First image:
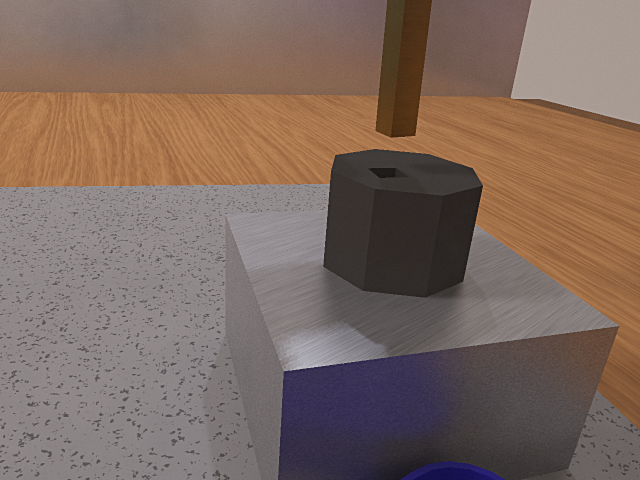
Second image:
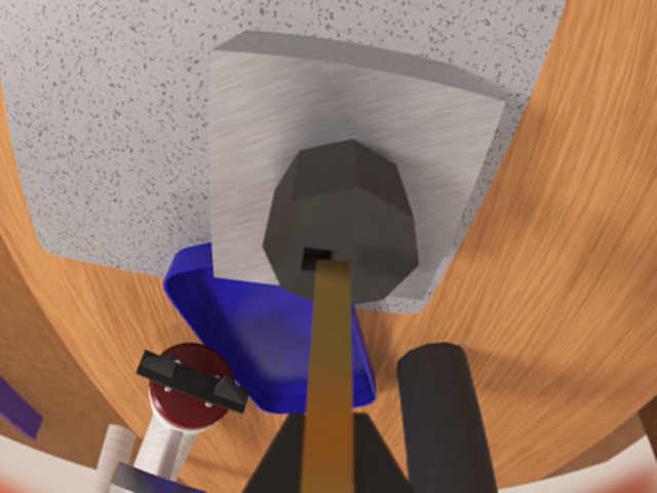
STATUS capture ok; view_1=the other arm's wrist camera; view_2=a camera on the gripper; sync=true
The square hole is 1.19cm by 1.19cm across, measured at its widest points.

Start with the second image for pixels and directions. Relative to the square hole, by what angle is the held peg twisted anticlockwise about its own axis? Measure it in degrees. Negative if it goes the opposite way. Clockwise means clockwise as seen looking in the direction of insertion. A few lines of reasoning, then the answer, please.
Across its leading end, its midline runs from (316, 272) to (349, 272)
Matched to the square hole, that would run from (317, 270) to (349, 274)
So it's rolled about 9° anticlockwise
So: 9

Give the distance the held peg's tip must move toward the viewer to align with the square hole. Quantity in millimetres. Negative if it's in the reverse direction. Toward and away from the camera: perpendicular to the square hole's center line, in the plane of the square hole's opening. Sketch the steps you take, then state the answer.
The second image: leading end at (333, 272), square hole at (318, 260)
The first image: leading end at (395, 133), square hole at (387, 172)
Let g be the gap along the axis, d the offset away from the second image's camera, and s the offset to the right in the second image
s ≈ 5.5 mm
In the second image it looks 3.7 mm out along the axis: 0.67 g + 0.74 d - 0.02 s = 3.7
In the first image it looks 15.1 mm out along the axis: 0.96 g - 0.23 d + 0.15 s = 15.1
Solving: g = 13.2 mm, d = -6.8 mm
So: -6.8

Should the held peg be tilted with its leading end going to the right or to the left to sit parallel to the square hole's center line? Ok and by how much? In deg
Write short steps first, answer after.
Leading end at (333, 272)
50 mm back along its center line: (329, 407)
If it were straight, that would be at (334, 408)
The difference has a component of 5.1 px to the left
At about 3.97 px/mm, that's 5.1 / 3.97 = 1.3 mm
Its back end leans asin(1.3 / 50) = 1° that way, so its leading end points to the right
So: left, 1°

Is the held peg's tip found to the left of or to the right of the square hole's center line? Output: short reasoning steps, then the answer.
Leading end at (333, 272), square hole at (318, 260)
Gap along the axis ≈ 13.2 mm
Pushed straight in, it lands at (332, 247)
Its miss has a component of 14.6 px to the right
Scale that way ≈ 2.68 px/mm
Offset = 14.6 / 2.68 = 5.4 mm
So: right
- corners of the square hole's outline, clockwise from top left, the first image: (367, 168), (395, 167), (409, 177), (379, 177)
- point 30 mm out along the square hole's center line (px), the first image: (398, 91)
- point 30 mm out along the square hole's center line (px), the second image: (316, 323)
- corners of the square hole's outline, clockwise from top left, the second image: (304, 246), (336, 250), (331, 273), (300, 270)
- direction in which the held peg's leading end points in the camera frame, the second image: [0.03, -0.64, 0.77]
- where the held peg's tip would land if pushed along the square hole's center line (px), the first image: (390, 166)

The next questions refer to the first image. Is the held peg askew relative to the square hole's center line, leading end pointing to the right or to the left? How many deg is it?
right, 1°

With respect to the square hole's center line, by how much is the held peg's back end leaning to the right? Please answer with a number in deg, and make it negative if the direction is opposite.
-1
